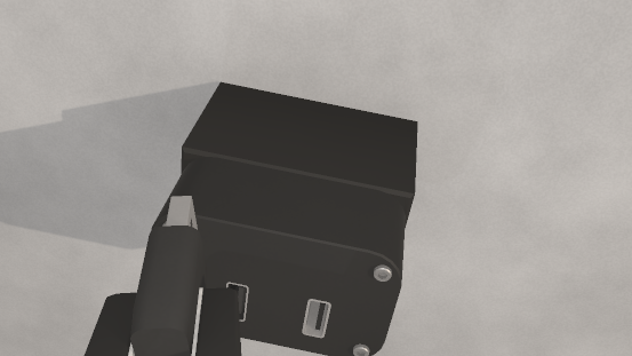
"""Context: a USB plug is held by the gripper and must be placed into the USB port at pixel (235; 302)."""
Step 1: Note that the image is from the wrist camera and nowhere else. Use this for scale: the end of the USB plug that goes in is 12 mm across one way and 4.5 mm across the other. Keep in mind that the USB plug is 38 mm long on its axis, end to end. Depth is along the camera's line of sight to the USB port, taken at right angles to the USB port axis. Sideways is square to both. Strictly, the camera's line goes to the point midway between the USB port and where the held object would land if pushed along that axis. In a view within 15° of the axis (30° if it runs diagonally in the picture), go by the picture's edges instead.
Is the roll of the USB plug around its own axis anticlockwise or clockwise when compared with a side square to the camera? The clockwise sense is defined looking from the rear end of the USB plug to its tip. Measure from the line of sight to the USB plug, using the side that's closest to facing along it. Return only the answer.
anticlockwise
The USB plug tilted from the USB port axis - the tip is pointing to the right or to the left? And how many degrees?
left, 12 degrees
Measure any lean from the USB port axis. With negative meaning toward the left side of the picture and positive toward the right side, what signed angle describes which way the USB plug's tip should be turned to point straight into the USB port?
+12°
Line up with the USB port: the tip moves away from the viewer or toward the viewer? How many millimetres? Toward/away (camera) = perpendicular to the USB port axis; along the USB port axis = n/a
away, 30 mm
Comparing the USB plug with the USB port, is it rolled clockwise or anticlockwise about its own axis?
anticlockwise
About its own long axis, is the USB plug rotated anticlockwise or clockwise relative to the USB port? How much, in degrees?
anticlockwise, 9 degrees
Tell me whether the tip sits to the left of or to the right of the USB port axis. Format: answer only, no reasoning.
left
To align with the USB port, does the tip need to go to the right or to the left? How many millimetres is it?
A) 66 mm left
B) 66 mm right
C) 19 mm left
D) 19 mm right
D
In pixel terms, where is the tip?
[185, 216]
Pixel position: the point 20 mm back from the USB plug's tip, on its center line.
[175, 282]
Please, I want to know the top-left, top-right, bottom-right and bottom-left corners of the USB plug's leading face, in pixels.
[170, 195], [191, 194], [199, 235], [179, 236]
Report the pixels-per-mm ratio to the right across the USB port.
3.8
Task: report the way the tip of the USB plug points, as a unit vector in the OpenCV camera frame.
[-0.06, -0.63, 0.77]
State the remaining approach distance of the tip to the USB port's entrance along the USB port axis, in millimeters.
9 mm
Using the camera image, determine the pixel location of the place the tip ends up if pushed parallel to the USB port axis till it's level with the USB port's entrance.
[197, 192]
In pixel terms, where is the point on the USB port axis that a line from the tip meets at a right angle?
[227, 328]
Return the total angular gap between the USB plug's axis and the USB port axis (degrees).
12 degrees
